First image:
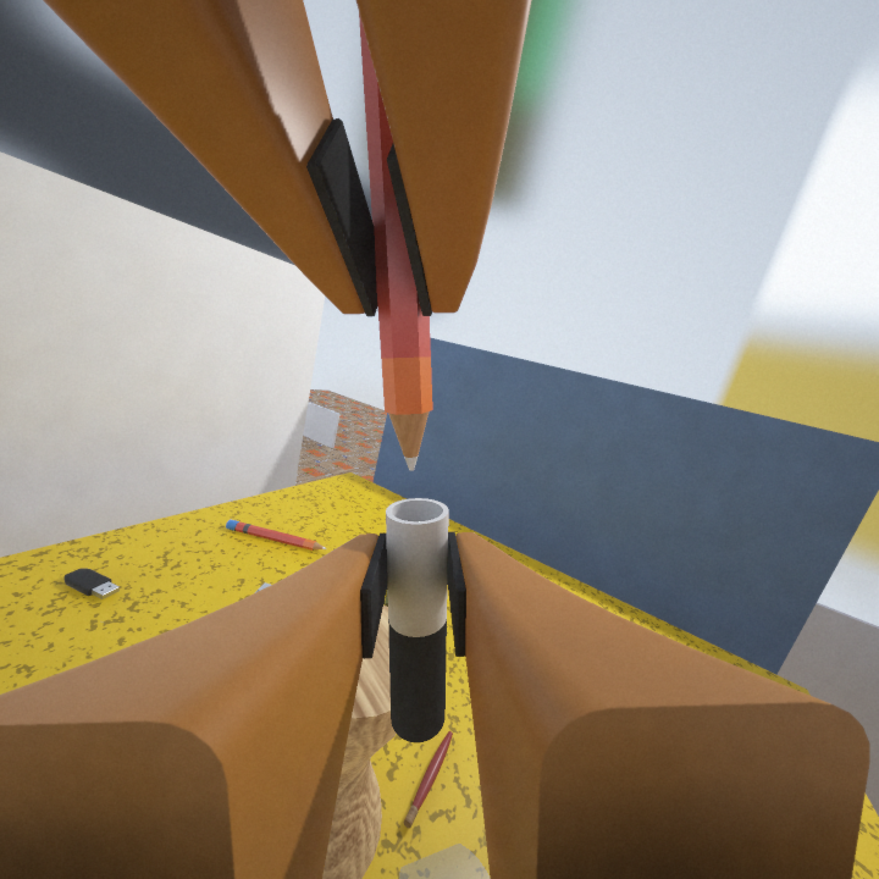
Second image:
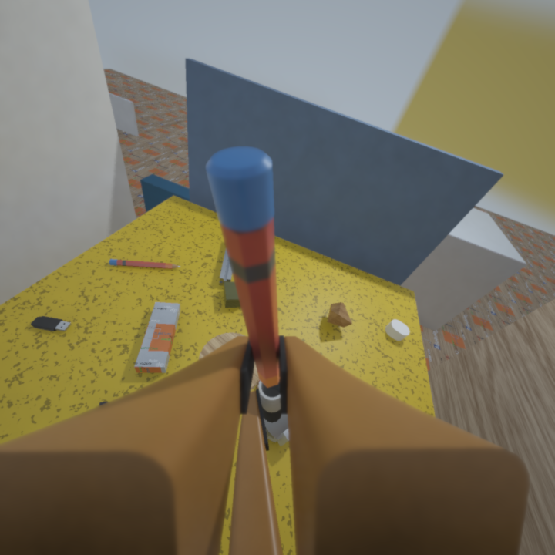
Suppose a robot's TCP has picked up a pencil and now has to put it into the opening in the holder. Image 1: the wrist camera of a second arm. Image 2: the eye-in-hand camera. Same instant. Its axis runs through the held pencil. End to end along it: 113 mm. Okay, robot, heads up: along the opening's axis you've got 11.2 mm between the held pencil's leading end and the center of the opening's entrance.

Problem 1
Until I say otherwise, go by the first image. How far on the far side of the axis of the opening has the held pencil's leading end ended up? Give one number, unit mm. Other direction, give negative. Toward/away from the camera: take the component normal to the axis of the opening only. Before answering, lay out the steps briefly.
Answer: The first image: leading end at (411, 470), opening at (417, 510)
The second image: leading end at (271, 385), opening at (272, 385)
Let g be the gap along the axis, d the offset away from the first image's camera, and s the offset to the right in the first image
s ≈ -1.2 mm
In the first image it looks 8.9 mm out along the axis: 0.91 g + 0.41 d = 8.9
In the second image it looks 0.0 mm out along the axis: 0.29 g + 0.93 d + 0.24 s = 0.0
Solving: g = 11.2 mm, d = -3.2 mm
So: -3.2
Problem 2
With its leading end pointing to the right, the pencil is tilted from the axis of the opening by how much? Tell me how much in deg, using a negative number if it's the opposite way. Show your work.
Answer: Leading end at (411, 470)
50 mm back along its center line: (399, 226)
If it were straight, that would be at (409, 226)
The difference has a component of 10.4 px to the left
At about 5.12 px/mm, that's 10.4 / 5.12 = 2.0 mm
Its tail end leans asin(2.0 / 50) = 2° that way, so its leading end points to the right
So: 2
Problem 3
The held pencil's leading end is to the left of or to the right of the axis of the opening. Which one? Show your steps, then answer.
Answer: Leading end at (411, 470), opening at (417, 510)
Gap along the axis ≈ 11.2 mm
Pushed straight in, it lands at (412, 515)
Its miss has a component of 5.2 px to the left
Scale that way ≈ 4.22 px/mm
Offset = 5.2 / 4.22 = 1.2 mm
So: Left
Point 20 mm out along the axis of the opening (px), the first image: (417, 429)
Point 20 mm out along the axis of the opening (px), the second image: (272, 372)
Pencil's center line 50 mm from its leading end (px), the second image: (264, 341)
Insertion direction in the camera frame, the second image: [-0.02, 0.66, 0.75]
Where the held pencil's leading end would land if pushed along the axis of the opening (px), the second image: (271, 391)
